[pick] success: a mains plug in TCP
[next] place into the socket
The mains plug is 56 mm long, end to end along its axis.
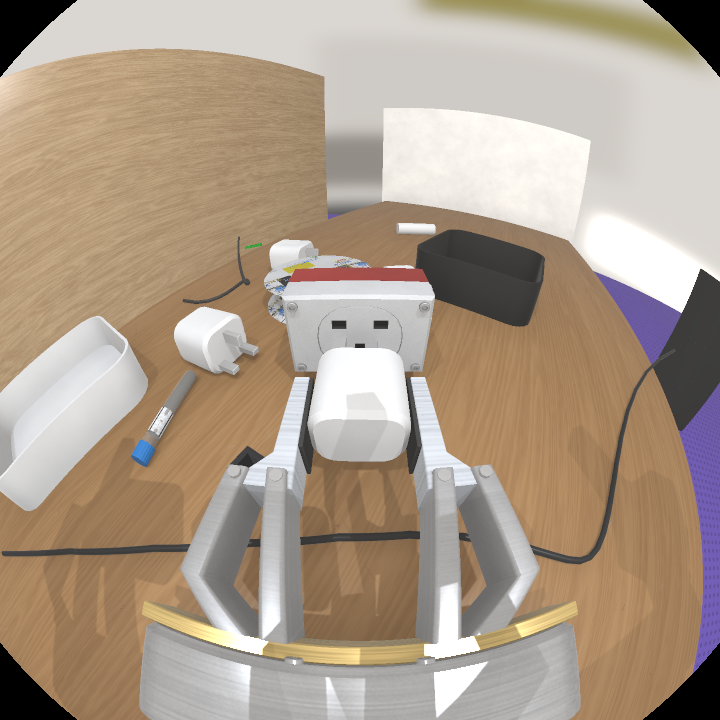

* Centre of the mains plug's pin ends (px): (361, 353)
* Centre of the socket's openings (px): (360, 339)
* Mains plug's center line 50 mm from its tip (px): (359, 430)
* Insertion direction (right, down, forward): [0.00, -0.64, 0.77]
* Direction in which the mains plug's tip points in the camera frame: [0.02, -0.64, 0.77]
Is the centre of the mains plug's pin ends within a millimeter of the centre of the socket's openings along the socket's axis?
No
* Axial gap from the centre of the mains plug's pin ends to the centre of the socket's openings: 6.7 mm
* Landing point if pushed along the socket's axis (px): (361, 346)
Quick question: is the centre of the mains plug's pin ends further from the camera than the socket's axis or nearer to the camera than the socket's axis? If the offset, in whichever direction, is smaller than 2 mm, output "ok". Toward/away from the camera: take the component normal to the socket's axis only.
Further
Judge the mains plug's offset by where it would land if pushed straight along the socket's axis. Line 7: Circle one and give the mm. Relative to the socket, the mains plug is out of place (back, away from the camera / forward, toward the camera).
Back, away from the camera, 4.8 mm
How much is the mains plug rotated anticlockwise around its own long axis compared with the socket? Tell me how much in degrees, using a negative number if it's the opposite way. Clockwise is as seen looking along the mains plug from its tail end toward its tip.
0.0
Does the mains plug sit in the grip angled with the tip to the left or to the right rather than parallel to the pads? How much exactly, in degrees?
Right, 1.2°
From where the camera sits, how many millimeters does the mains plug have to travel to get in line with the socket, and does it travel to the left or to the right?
0.8 mm, to the left
